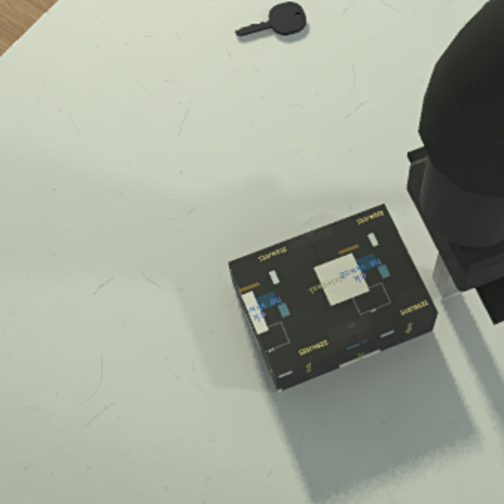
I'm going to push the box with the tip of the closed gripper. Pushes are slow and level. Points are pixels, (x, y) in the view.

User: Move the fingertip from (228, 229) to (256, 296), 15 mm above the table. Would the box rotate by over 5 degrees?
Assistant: Yes
